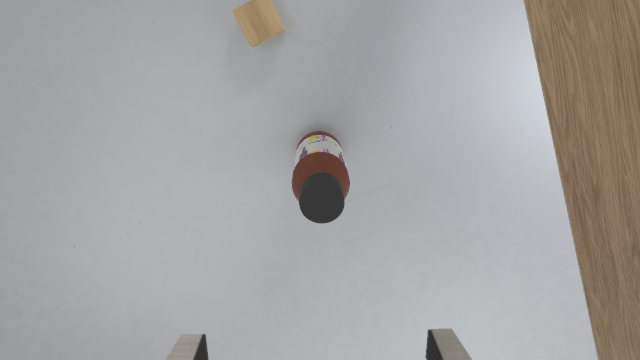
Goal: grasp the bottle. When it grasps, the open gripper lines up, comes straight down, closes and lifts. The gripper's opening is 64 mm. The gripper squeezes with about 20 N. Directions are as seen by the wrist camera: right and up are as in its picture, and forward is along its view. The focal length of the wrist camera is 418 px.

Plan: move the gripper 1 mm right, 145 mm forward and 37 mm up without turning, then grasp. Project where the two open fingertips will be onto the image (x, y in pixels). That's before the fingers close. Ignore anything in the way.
(271, 198) and (370, 196)

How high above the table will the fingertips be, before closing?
103 mm

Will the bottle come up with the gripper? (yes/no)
yes
